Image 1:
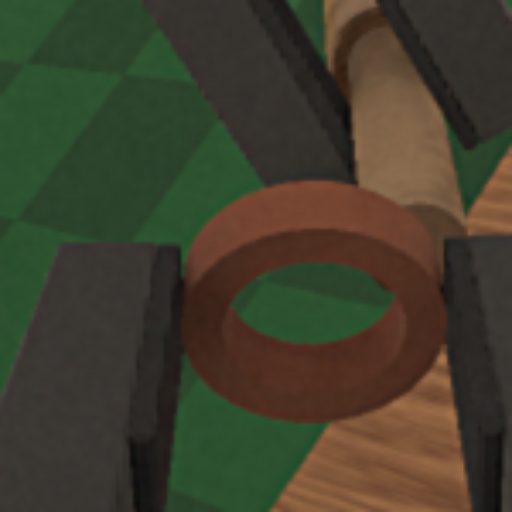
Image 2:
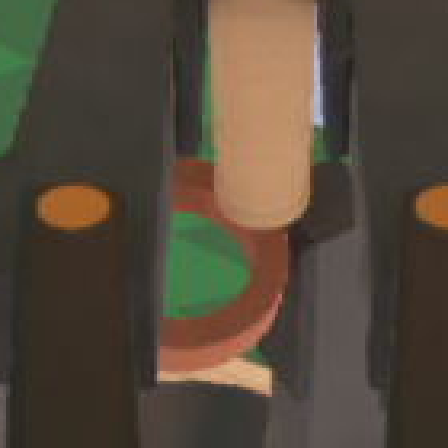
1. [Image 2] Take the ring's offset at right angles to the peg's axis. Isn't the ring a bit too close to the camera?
Yes
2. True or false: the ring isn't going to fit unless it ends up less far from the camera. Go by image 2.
False
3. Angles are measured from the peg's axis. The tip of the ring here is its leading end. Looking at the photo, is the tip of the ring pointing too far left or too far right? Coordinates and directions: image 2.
It's pointing too far right.
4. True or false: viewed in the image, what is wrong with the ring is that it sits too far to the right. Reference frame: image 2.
False
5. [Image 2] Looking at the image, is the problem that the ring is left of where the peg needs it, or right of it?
It's left of it.
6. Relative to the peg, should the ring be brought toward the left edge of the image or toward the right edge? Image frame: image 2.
It should be brought toward the right edge.
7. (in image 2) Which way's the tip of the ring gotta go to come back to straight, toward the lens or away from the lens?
Away
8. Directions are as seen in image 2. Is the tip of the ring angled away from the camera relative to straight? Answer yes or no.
no
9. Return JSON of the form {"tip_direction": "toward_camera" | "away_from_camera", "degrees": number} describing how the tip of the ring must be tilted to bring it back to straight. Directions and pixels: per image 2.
{"tip_direction": "away_from_camera", "degrees": 12}
